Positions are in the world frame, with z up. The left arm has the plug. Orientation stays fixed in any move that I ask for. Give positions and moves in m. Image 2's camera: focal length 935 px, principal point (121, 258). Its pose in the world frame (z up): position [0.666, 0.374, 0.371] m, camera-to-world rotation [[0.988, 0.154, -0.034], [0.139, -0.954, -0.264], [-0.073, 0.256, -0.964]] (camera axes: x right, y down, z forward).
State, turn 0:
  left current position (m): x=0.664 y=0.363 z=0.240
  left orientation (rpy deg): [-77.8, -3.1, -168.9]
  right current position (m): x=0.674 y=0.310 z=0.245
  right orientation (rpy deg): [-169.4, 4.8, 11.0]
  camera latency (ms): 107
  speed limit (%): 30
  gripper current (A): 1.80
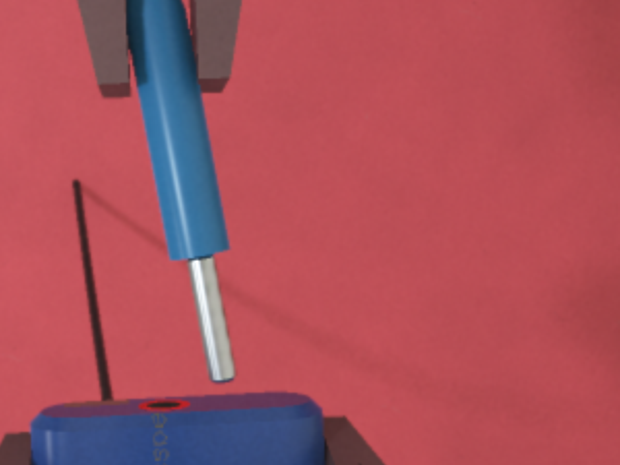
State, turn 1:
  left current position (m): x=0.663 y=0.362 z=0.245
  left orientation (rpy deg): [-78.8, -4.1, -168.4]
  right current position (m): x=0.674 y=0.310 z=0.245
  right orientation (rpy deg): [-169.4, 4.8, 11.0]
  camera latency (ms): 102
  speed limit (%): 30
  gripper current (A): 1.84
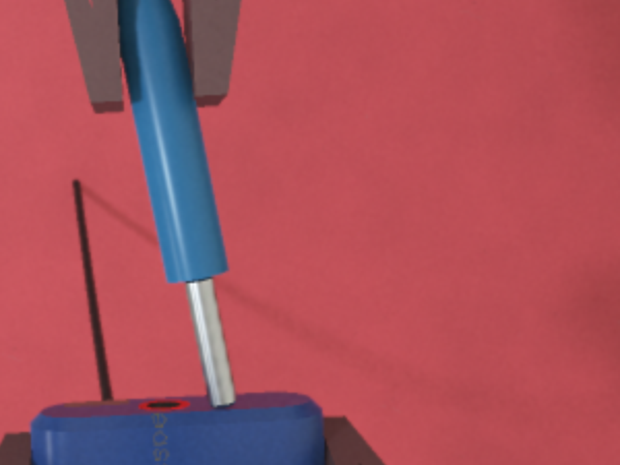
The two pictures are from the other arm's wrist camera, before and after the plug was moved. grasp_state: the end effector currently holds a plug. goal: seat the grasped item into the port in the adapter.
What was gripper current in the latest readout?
1.84 A
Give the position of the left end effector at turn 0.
x=0.664 y=0.363 z=0.240
